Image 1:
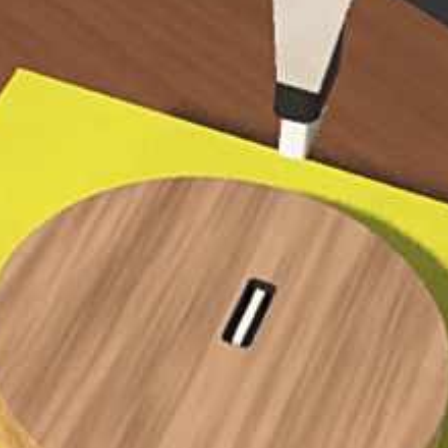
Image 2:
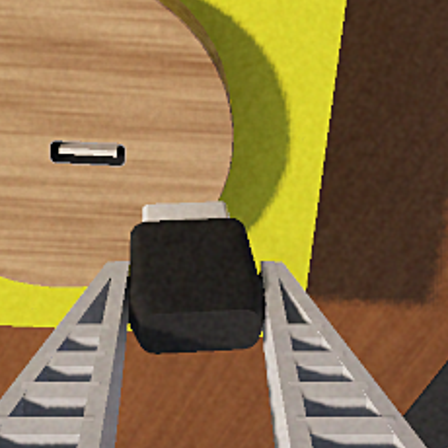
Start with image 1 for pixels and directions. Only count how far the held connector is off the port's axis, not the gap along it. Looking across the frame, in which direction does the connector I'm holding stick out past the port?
To the right.

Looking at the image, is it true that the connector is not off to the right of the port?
No

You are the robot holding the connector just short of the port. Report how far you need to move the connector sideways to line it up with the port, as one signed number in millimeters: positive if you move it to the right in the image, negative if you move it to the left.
-4.8 mm

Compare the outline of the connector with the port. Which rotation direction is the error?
Counterclockwise

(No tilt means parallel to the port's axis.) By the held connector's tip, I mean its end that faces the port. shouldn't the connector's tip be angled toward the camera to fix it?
no

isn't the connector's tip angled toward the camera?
yes

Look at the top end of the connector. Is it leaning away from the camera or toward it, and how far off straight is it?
Away from the camera, 5 degrees

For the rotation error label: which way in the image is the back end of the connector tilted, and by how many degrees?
Left, 3°

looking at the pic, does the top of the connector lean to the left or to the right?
left

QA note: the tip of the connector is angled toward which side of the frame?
Right

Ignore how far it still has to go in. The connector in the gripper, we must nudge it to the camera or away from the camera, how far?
To the camera, 29.3 mm.
